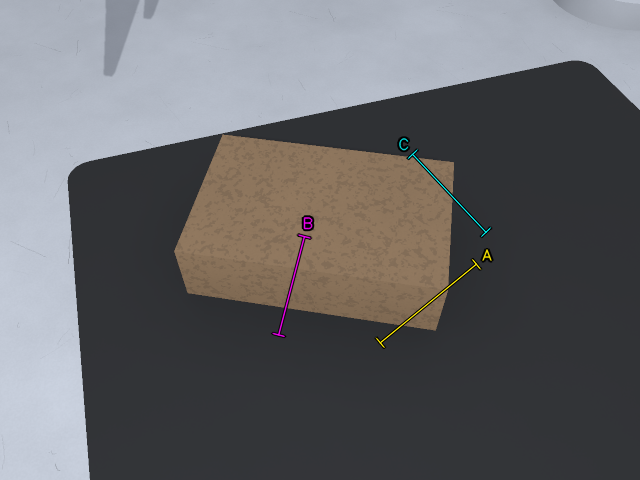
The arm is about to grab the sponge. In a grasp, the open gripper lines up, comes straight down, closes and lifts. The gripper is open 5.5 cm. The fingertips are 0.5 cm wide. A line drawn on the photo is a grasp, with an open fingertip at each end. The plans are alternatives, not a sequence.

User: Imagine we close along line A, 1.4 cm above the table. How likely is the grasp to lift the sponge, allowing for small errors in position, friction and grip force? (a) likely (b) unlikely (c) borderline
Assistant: b

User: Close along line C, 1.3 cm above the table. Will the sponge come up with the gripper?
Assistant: No
